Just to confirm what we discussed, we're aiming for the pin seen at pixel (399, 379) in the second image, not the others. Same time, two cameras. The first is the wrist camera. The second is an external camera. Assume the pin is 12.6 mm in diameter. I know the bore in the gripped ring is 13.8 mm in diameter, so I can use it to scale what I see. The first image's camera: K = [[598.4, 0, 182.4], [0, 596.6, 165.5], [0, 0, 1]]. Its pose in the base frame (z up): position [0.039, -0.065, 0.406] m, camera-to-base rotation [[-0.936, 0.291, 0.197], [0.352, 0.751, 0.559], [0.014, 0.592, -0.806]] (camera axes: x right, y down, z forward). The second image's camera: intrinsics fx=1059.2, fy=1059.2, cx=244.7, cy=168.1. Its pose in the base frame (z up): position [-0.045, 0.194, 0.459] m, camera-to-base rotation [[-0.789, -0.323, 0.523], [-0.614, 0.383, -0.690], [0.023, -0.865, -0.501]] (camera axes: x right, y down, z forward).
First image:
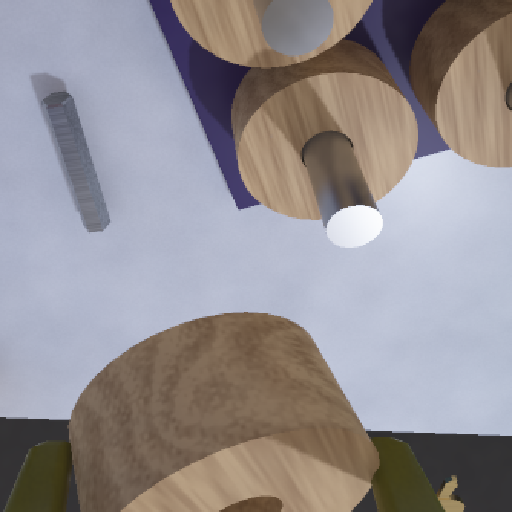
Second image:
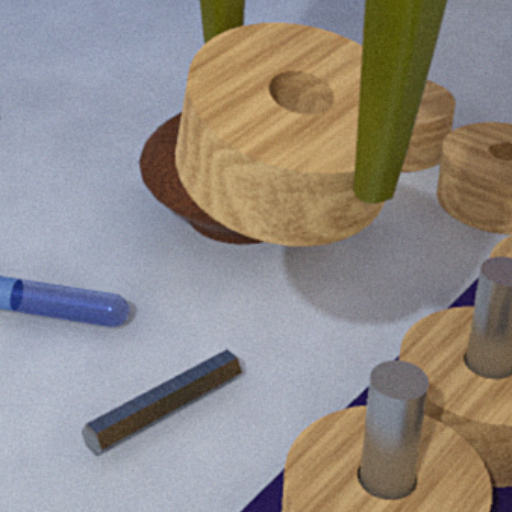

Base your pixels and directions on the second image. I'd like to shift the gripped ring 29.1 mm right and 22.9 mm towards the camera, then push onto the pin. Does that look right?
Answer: Not yet. Swing the gripped ring's back end 10° left and 13° away from the camera, pivoting on its leading end. Then make that move, and push it straight on.
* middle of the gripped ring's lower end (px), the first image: (199, 401)
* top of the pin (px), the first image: (354, 227)
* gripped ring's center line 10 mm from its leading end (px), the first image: (217, 452)
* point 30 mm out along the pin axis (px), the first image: (394, 336)
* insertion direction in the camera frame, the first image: [-0.01, -0.59, 0.81]
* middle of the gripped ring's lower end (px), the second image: (282, 166)
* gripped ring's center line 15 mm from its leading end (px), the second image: (295, 115)
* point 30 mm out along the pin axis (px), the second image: (413, 265)
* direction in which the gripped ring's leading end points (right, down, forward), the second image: [-0.16, 0.71, 0.68]
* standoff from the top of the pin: 37.3 mm
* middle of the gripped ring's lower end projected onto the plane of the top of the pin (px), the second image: (276, 302)
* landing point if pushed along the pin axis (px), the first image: (193, 255)
